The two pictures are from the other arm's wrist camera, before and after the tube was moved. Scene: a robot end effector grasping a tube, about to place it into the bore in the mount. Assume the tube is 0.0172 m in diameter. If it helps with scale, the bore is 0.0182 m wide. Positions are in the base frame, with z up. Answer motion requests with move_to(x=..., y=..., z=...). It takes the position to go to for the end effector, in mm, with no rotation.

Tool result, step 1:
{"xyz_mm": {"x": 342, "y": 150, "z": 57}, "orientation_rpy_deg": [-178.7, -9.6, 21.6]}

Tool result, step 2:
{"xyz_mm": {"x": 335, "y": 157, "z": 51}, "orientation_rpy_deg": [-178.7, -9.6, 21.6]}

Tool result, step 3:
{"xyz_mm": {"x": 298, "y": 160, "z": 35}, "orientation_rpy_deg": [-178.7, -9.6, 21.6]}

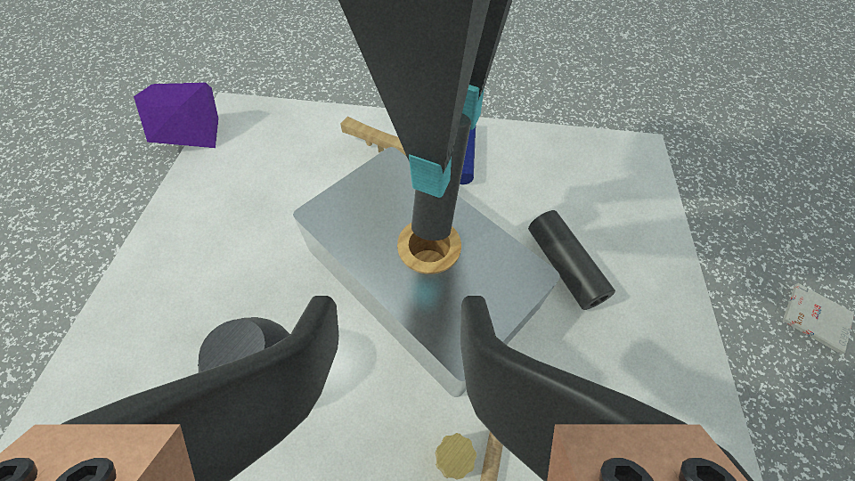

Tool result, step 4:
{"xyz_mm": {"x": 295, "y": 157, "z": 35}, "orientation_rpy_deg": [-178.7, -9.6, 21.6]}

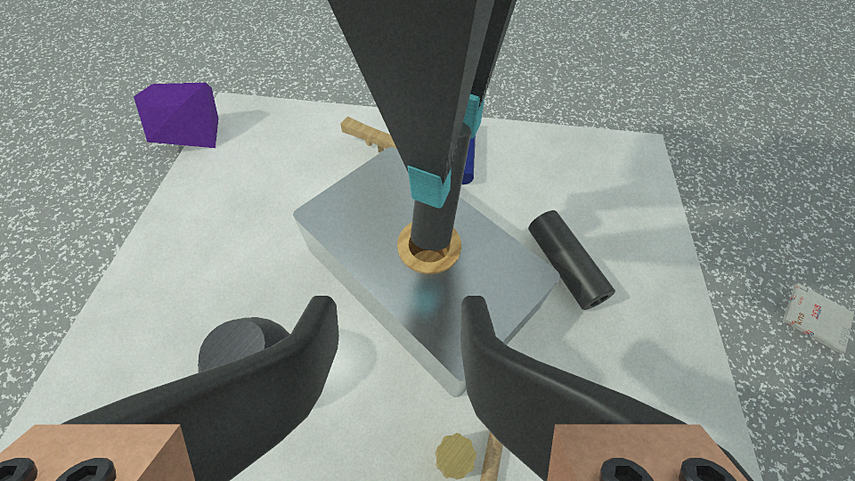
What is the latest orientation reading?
[-178.7, -9.6, 21.6]

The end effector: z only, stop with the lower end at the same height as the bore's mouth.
move_to(x=295, y=157, z=30)

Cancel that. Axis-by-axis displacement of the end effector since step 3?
{"x": -3, "y": -3, "z": 0}

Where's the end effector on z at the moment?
35 mm
